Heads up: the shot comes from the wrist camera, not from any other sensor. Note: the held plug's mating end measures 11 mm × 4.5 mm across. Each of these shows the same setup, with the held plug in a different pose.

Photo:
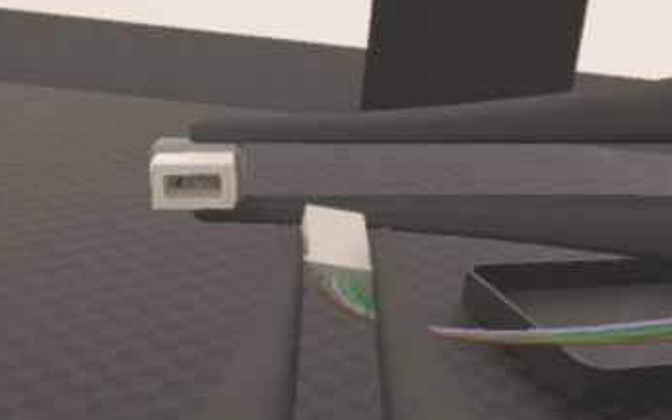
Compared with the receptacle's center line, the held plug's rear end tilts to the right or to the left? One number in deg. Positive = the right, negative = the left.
-1

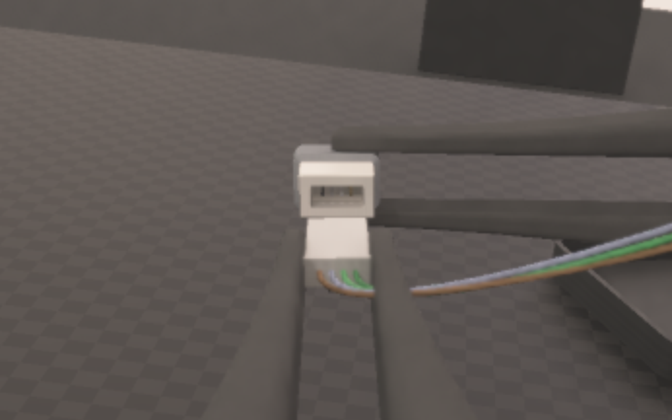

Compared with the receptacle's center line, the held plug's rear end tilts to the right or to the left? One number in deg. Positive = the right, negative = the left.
0
